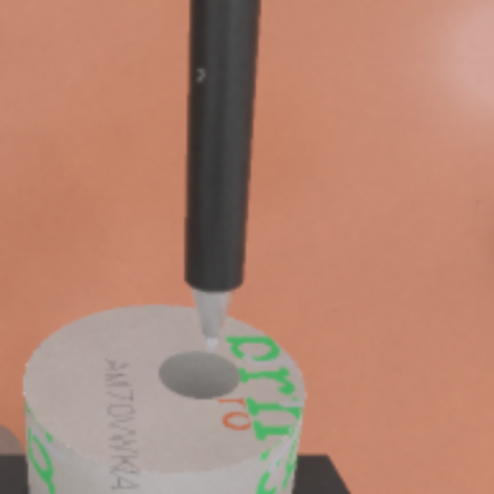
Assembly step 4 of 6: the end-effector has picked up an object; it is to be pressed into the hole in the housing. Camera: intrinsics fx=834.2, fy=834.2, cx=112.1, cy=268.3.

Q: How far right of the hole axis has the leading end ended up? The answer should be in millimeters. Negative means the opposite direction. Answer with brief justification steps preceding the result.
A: Leading end at (210, 350), hole at (199, 374)
Gap along the axis ≈ 5.2 mm
Pushed straight in, it lands at (208, 382)
Its miss has a component of 9.5 px right
Scale that way ≈ 7.25 px/mm
Offset = 9.5 / 7.25 = 1.3 mm
Answer: 1.3

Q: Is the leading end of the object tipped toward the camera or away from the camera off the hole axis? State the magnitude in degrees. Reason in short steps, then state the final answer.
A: If it were straight, the object would be seen about 56° from end-on
It's seen about 55° from end-on
Its rear end leans 56 - 55 = 1° toward the camera, so its leading end points away from the camera
Answer: 1° away

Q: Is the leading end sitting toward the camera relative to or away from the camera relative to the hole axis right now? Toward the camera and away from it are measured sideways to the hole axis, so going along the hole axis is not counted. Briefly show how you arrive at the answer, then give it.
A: Leading end at (210, 350), hole at (199, 374)
Gap along the axis ≈ 5.2 mm
Pushed straight in, it lands at (208, 382)
Its miss has a component of 7.1 px toward the camera
Scale that way ≈ 4.23 px/mm
Offset = 7.1 / 4.23 = 1.7 mm
Answer: Toward

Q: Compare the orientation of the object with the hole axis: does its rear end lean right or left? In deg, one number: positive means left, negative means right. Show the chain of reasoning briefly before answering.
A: Leading end at (210, 350)
30 mm back along its center line: (219, 140)
If it were straight, that would be at (226, 139)
The difference has a component of 6.8 px left
At about 8.57 px/mm, that's 6.8 / 8.57 = 0.8 mm
Its rear end leans asin(0.8 / 30) = 2° that way, so its leading end points right
Answer: 2

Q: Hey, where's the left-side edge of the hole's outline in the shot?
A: (158, 370)

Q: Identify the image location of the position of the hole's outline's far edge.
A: (201, 351)

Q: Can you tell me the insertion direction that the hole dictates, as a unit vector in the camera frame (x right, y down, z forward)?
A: [-0.01, 0.88, 0.48]
